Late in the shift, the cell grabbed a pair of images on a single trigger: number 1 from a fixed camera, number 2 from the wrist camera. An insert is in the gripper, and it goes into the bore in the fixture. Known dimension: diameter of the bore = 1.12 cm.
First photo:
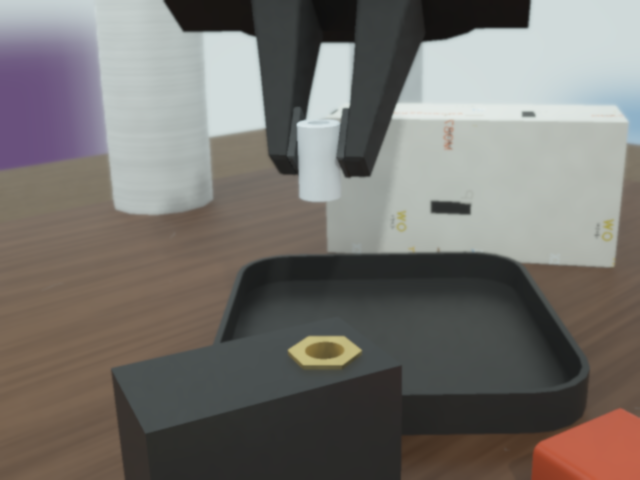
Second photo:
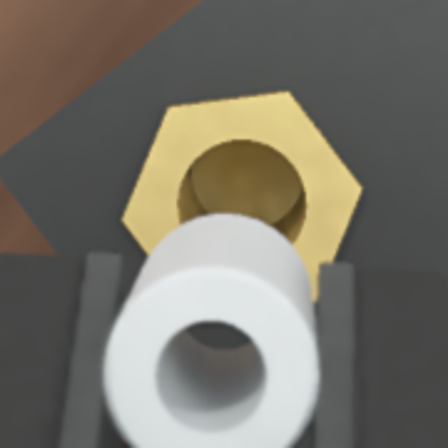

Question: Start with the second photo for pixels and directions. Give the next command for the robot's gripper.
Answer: It's lined up and straight, so slide it straight in.
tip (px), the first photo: (320,196)
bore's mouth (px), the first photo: (324,350)
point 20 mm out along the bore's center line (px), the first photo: (322,283)
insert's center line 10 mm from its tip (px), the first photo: (319,158)
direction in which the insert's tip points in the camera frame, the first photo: [0.02, 0.95, 0.32]
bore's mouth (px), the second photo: (241,204)
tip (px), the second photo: (224,303)
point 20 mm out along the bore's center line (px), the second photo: (235,240)
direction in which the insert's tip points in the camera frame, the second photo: [0.01, 0.04, 1.00]
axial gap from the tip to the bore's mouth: 45 mm
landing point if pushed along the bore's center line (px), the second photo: (242,204)
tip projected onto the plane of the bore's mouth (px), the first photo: (324,350)
